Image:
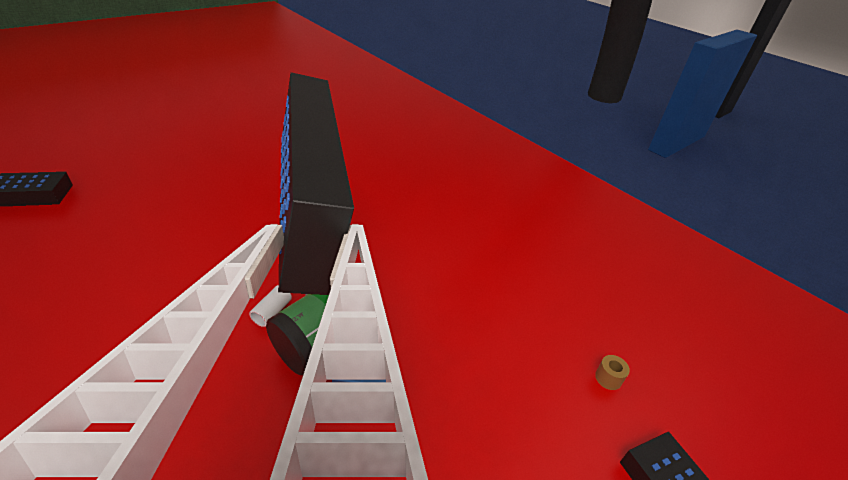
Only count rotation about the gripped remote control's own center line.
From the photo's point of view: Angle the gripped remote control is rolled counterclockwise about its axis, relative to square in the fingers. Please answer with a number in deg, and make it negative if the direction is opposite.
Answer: -17
